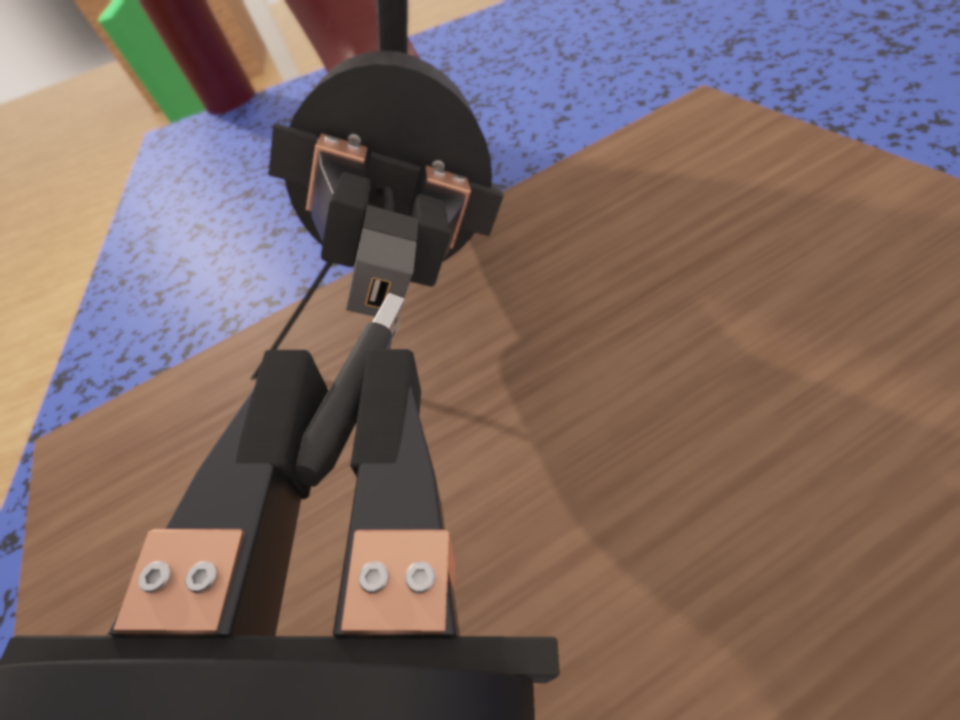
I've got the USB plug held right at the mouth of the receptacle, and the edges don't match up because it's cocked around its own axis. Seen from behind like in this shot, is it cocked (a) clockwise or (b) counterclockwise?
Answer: b
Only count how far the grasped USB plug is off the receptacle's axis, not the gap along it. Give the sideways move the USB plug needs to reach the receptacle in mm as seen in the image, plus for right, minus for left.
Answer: -5.4 mm
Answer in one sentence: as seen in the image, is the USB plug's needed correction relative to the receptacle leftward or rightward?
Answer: Its needed correction is leftward.
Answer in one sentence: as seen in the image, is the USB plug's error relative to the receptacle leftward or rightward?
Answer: Its error is rightward.
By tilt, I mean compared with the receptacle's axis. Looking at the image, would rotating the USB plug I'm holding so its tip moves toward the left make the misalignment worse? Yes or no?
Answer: No
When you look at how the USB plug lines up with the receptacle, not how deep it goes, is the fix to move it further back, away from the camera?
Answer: Yes
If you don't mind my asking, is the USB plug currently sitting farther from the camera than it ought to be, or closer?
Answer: closer
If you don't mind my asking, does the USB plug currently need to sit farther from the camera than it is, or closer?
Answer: farther
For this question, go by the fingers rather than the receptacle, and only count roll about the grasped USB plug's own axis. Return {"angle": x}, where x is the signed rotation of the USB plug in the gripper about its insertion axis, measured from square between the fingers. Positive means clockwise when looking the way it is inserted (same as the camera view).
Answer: {"angle": 15}
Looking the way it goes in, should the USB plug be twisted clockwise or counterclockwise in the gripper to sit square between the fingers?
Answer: It should be twisted counterclockwise in the gripper.
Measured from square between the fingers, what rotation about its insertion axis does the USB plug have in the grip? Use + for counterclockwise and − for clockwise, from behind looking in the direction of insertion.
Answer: -15°
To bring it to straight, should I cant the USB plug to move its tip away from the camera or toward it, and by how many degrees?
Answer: Tip toward the camera, 3°
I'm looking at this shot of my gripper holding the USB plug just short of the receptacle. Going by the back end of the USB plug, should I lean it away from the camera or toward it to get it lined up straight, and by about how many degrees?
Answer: Away from the camera, 3°
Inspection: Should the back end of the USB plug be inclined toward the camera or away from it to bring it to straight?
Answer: The back end should be inclined 3° away from the camera.
